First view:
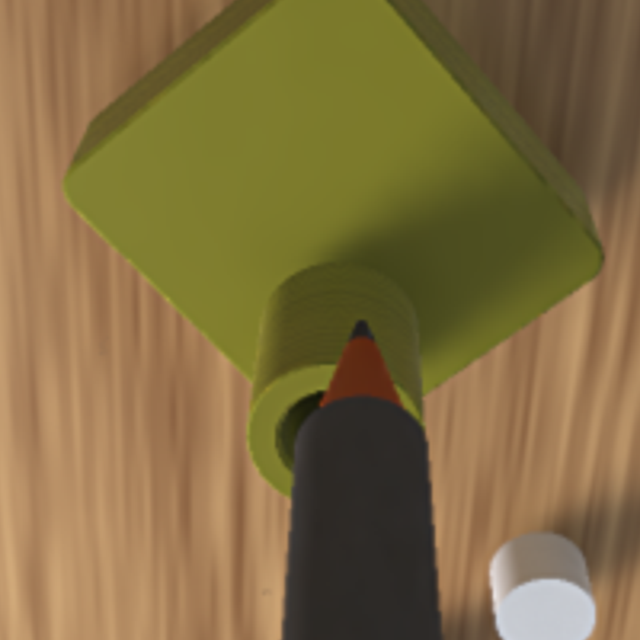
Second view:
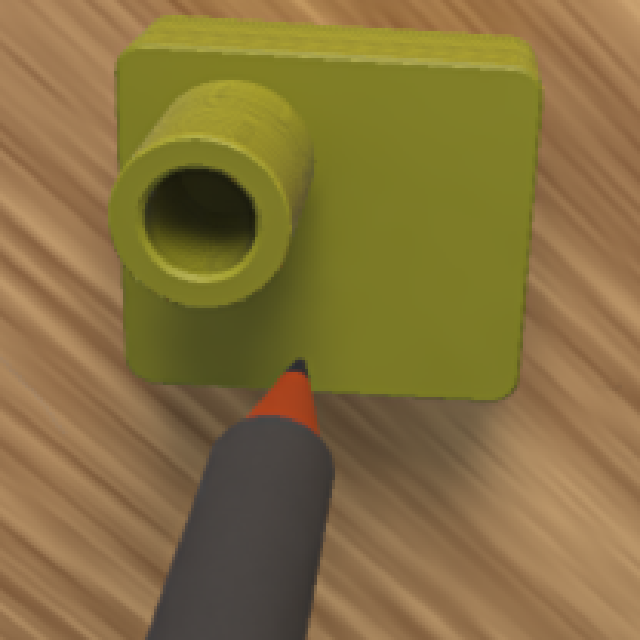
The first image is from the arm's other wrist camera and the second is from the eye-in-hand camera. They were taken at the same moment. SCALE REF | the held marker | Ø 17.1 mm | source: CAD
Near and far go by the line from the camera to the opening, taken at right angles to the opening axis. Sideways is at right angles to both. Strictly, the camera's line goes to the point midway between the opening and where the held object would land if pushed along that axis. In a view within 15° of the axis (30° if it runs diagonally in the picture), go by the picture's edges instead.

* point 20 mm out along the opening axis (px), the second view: [172, 275]
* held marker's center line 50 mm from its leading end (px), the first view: [361, 543]

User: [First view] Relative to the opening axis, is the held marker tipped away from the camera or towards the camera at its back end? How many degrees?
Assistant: 0°
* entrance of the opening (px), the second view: [199, 224]
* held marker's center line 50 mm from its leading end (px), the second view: [251, 549]
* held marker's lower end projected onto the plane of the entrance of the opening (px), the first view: [361, 300]
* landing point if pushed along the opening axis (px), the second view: [305, 342]

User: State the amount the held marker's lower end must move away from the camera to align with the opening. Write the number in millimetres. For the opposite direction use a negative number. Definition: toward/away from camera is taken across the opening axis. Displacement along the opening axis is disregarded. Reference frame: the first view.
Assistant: +25.5

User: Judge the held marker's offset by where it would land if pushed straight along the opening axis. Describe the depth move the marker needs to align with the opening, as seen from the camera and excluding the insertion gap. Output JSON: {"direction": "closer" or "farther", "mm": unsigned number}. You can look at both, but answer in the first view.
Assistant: {"direction": "farther", "mm": 25.5}
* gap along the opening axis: 7.2 mm
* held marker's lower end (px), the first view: [361, 324]
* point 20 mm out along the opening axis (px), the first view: [333, 517]
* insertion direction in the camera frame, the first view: [0.00, -0.43, 0.90]
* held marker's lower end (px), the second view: [300, 362]
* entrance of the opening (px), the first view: [336, 439]
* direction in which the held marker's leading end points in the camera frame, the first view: [0.00, -0.44, 0.90]
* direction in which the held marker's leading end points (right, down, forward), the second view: [0.01, -0.36, 0.93]

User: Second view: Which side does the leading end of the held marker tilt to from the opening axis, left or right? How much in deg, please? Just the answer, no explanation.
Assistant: 0°

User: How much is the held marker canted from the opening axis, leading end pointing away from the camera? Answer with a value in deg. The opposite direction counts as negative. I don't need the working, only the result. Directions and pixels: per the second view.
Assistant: 0
